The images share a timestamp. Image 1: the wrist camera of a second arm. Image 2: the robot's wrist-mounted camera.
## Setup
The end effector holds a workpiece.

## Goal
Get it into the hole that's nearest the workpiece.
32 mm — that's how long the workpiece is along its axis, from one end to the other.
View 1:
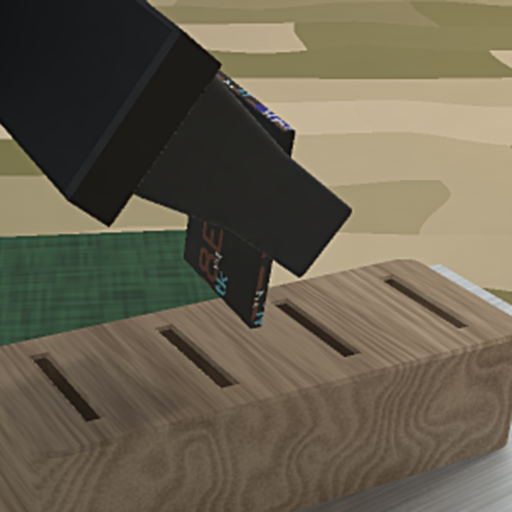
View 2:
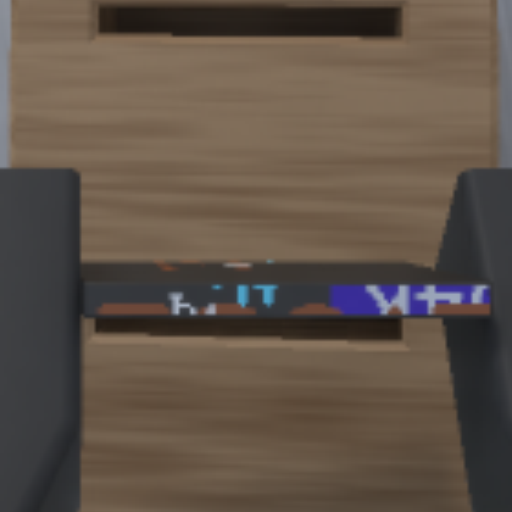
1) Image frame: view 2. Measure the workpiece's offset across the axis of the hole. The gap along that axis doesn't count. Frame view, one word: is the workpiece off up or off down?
up
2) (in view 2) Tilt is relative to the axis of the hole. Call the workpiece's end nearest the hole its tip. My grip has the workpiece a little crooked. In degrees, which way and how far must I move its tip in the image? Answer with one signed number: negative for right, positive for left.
-8°
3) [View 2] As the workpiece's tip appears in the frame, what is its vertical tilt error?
Tip tilted down
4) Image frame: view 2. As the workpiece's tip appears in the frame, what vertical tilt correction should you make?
Tip tilted up
